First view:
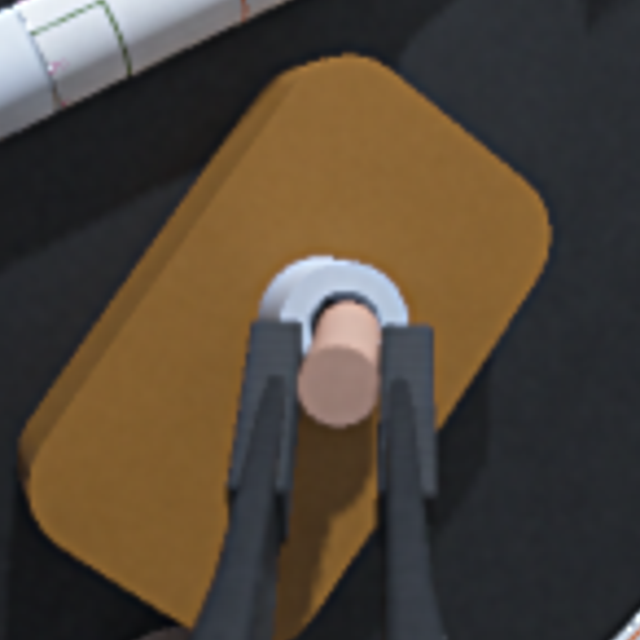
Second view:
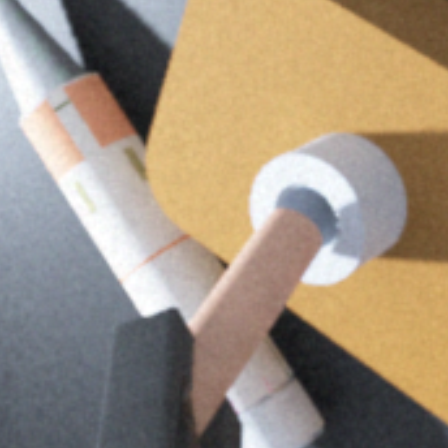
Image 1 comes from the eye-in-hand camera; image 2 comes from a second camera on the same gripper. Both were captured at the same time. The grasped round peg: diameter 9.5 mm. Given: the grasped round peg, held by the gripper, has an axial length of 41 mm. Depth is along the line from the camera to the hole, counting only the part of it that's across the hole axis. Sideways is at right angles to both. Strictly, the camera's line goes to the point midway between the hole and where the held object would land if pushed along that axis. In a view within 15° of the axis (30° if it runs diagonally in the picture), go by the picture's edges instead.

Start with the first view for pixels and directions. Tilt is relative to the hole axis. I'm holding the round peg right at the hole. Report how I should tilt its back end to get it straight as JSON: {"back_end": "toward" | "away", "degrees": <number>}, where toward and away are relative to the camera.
{"back_end": "away", "degrees": 18}
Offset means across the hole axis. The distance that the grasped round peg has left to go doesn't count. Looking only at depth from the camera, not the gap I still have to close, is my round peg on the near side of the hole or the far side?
It's on the near side.
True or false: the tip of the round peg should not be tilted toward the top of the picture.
True
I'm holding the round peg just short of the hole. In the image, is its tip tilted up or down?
Up
